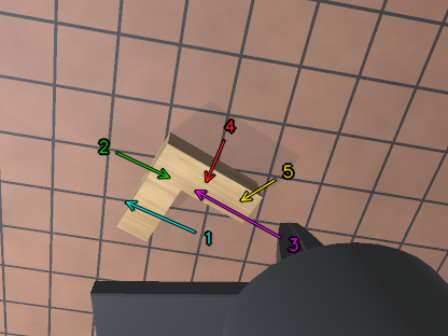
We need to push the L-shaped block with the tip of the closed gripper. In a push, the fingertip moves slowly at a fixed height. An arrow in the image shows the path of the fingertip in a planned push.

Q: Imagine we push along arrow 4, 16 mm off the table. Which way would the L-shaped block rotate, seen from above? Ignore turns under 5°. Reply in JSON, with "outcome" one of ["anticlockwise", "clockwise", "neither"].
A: {"outcome": "clockwise"}
